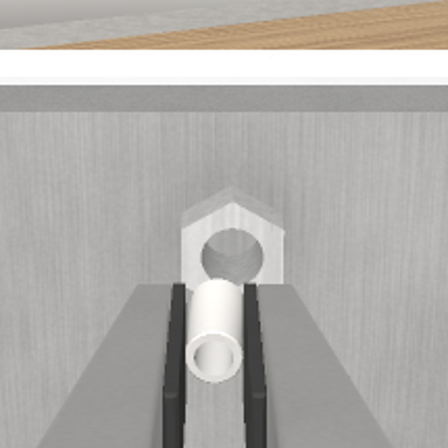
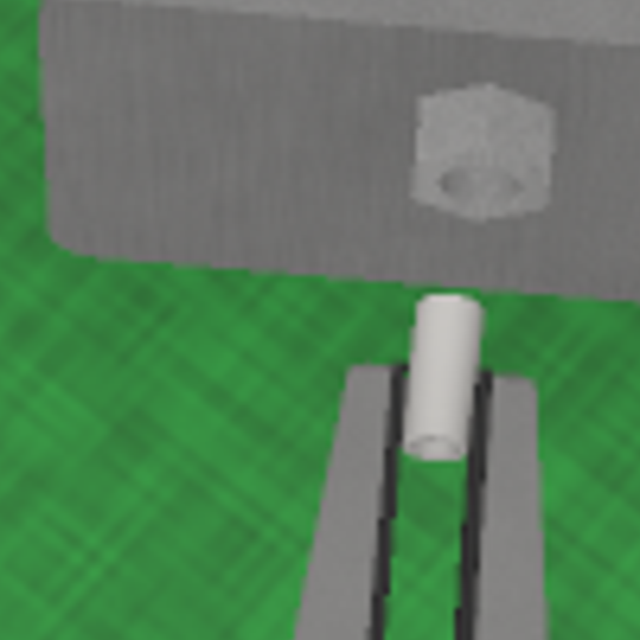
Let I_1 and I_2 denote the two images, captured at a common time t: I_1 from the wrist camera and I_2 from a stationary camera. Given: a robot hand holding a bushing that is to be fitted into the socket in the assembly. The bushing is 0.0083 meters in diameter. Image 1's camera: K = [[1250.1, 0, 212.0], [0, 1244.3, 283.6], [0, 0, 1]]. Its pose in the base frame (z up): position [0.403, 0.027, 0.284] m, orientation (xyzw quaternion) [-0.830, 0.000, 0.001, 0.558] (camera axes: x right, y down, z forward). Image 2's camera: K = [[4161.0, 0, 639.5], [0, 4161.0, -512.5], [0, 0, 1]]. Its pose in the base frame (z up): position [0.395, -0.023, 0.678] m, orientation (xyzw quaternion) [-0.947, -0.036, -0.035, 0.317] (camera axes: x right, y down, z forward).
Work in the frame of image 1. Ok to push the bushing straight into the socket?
No. Tilt the bushing's rear end 2° toward the camera, pivoting on its tip. Shift the bushing 2 mm right and 1 mm toward the camera. Then guide it straight in.
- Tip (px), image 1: [217, 303]
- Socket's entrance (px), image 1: [232, 257]
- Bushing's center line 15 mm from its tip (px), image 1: [214, 347]
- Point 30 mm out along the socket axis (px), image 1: [235, 332]
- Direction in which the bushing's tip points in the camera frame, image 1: [0.03, -0.41, 0.91]
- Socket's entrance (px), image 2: [480, 185]
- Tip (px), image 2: [450, 308]
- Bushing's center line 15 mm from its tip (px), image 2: [437, 423]
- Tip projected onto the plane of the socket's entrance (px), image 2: [460, 188]
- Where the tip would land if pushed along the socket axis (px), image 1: [217, 264]
